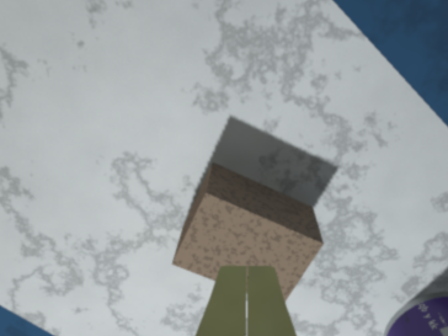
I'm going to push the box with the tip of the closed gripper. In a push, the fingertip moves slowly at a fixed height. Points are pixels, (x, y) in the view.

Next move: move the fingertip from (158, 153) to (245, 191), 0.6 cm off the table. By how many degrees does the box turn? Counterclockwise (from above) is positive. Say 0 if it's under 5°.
-30
